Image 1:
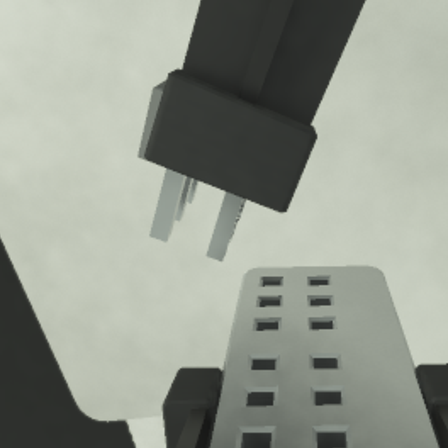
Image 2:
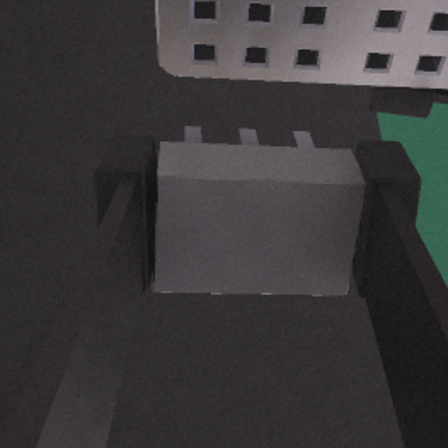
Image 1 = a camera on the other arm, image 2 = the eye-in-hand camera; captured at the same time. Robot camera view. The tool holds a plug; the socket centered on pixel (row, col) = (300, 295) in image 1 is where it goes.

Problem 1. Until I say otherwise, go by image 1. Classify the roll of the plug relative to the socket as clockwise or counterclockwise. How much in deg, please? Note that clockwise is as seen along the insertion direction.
3 degrees clockwise
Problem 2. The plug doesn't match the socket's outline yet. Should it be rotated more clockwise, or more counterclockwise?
It should be rotated more counterclockwise.
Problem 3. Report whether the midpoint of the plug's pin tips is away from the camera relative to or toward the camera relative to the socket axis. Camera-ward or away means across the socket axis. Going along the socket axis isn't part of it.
away
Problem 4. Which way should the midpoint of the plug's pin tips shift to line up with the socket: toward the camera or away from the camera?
toward
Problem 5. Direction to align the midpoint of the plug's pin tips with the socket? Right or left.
right
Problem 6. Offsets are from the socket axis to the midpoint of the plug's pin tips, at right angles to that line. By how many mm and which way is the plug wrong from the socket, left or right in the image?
20.9 mm left
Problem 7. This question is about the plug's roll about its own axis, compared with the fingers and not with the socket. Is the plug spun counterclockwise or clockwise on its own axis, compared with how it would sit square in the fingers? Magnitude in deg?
4 degrees clockwise
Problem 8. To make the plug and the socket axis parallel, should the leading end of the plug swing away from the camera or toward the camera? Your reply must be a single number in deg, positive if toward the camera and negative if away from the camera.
7
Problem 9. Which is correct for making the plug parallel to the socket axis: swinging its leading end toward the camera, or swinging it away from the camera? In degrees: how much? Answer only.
7 degrees toward
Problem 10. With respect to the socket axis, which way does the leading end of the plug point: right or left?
left
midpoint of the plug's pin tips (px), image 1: [199, 225]
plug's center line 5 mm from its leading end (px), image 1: [205, 205]
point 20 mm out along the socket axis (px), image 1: [293, 218]
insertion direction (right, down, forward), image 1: [0.02, 0.89, 0.45]
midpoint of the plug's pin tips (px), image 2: [244, 160]
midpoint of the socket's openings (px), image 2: [257, 36]
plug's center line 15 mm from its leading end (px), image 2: [250, 195]
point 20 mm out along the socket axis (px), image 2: [258, 98]
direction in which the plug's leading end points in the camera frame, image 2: [-0.08, -0.38, 0.92]
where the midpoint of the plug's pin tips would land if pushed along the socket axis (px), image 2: [245, 103]
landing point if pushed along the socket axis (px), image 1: [206, 299]
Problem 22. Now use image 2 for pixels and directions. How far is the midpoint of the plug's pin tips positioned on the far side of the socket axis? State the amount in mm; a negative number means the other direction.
21.0
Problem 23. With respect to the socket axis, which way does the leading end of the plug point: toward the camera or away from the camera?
away
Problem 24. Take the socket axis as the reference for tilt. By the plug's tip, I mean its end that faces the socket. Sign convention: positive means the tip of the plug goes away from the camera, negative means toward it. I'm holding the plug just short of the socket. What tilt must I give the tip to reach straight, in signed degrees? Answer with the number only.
-21
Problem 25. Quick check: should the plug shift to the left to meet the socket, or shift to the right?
It should shift to the right.
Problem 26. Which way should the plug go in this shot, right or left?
It should go right.
